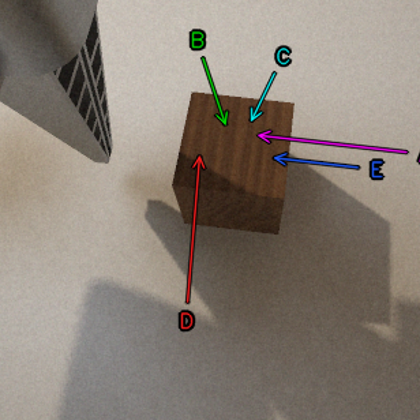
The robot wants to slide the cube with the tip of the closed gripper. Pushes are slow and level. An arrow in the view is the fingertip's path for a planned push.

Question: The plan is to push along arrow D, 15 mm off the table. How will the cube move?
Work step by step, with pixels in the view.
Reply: The push goes from (187, 302) to (199, 156).
In the view, it goes mostly up.
The center of mass is at (236, 166). Projected to the push's height, it's at (237, 171).
The push's line passes left of the center of mass.
Pushing up, left of the center of mass, turns it clockwise.
Answer: It slides, and turns clockwise by about 50° (seen from above).
